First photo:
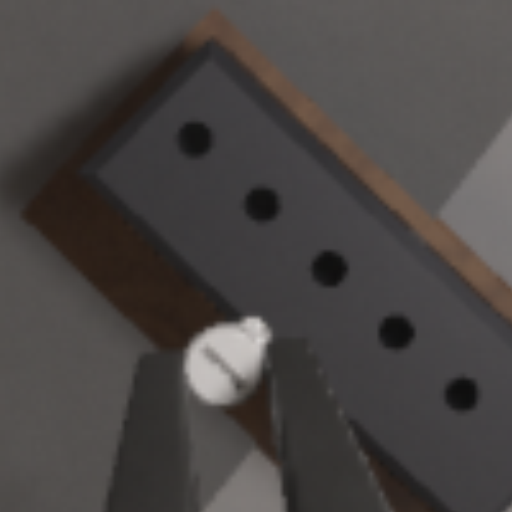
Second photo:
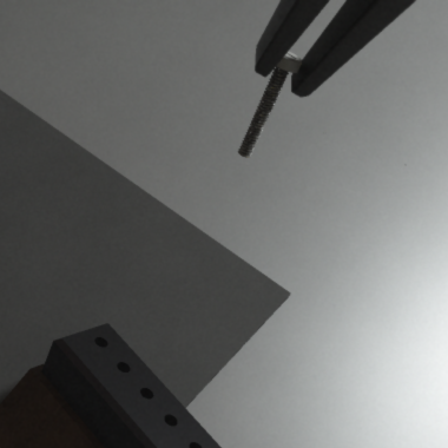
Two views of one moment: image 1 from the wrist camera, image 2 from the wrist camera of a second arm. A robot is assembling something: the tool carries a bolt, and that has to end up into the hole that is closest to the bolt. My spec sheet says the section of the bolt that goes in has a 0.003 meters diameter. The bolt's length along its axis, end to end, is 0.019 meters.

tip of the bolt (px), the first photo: (250, 333)
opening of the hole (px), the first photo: (262, 204)
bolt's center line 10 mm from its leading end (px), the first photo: (237, 350)
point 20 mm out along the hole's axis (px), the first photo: (258, 223)
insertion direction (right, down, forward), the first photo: [-0.03, 0.06, 1.00]
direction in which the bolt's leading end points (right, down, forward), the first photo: [0.04, 0.11, 0.99]
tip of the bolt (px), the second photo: (243, 154)
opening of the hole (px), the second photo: (123, 367)
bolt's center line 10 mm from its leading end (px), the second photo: (266, 104)
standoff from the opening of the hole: 70 mm
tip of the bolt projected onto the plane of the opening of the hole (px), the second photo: (124, 375)
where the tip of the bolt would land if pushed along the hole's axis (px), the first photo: (266, 232)

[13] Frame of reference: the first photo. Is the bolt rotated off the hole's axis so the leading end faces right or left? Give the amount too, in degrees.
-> 4 degrees right

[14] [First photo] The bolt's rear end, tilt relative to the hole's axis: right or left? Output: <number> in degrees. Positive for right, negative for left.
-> -4

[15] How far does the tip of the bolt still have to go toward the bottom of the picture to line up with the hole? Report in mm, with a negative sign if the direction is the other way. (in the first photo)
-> -3

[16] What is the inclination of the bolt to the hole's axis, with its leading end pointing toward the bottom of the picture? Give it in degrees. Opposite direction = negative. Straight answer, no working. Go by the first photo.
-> +3
